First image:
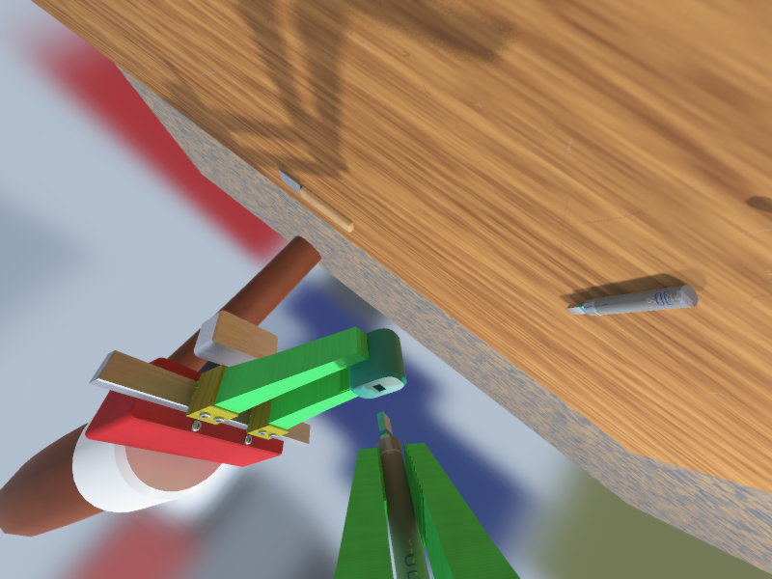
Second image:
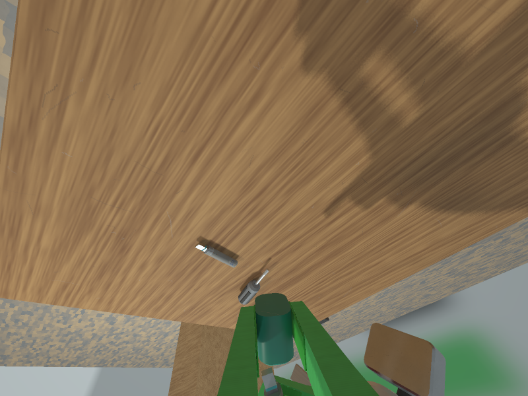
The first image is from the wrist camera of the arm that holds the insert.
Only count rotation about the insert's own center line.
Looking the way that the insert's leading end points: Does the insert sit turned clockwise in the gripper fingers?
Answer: No
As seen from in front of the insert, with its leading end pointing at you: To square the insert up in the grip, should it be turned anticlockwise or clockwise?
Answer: Anticlockwise
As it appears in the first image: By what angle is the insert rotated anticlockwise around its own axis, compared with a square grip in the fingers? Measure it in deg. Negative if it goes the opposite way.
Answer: +28
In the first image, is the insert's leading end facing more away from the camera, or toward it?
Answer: Away
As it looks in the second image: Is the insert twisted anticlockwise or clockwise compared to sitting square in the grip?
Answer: Clockwise
